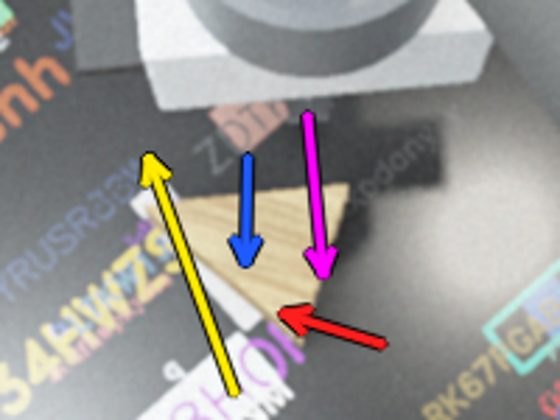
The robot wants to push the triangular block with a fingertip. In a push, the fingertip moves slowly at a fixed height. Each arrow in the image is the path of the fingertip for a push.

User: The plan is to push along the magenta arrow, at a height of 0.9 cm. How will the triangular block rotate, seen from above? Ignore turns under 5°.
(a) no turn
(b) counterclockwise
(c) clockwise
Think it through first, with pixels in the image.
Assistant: The push goes from (307, 115) to (323, 273).
In the image, it goes mostly down.
The center of mass is at (263, 250).
The push's line passes right of the center of mass.
Pushing down, right of the center of mass, turns it clockwise.
Answer: c
